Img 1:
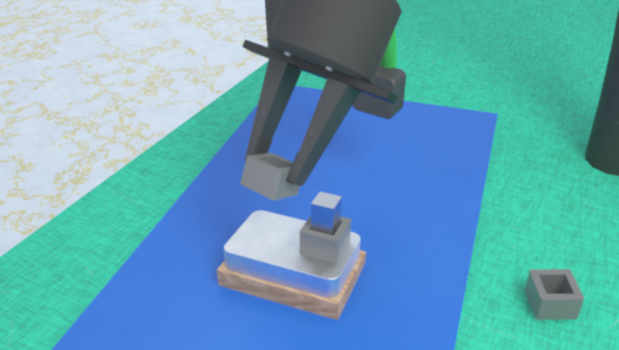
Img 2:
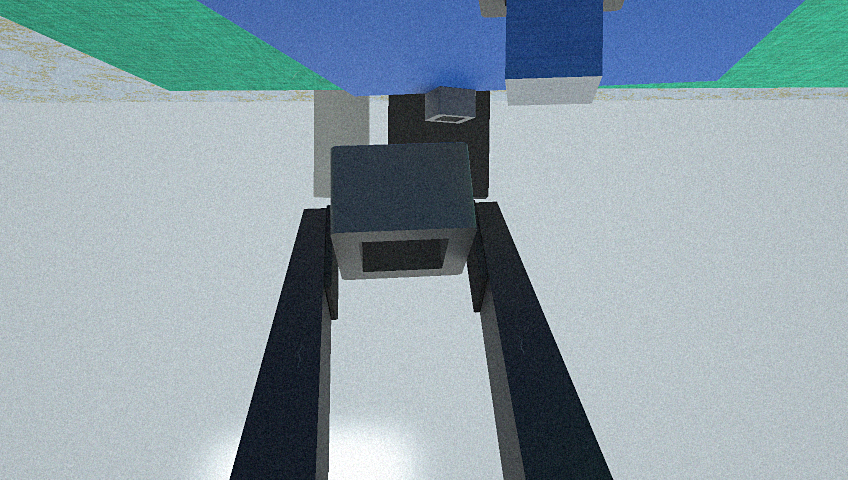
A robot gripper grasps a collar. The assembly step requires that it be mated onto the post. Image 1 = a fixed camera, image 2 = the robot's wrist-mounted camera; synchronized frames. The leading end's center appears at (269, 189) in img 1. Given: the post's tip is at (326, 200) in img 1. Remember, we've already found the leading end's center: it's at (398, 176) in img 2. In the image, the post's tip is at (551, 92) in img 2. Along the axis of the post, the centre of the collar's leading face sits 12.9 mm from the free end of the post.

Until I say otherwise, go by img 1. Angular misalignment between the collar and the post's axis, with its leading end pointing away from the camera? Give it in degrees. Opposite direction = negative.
-13.7

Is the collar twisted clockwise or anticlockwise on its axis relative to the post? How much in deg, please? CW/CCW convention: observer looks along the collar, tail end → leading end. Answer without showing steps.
13.5° clockwise

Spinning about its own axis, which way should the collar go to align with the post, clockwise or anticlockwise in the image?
It should go anticlockwise.

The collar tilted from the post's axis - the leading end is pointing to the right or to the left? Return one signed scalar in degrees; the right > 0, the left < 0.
-14.9

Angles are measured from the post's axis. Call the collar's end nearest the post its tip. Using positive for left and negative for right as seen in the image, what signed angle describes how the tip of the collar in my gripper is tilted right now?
14.9°

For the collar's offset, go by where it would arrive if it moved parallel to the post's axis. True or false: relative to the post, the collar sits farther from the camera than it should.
False

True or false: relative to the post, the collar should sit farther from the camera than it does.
True
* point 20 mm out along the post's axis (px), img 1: (327, 176)
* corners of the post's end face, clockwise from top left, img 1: (319, 191), (341, 196), (333, 208), (311, 203)
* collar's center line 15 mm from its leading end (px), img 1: (274, 169)
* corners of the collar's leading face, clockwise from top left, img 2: (329, 145), (468, 141), (454, 201), (341, 206)
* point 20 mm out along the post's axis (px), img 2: (549, 194)
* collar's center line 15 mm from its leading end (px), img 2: (402, 234)
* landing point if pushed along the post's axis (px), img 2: (400, 123)
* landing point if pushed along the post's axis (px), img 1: (269, 205)
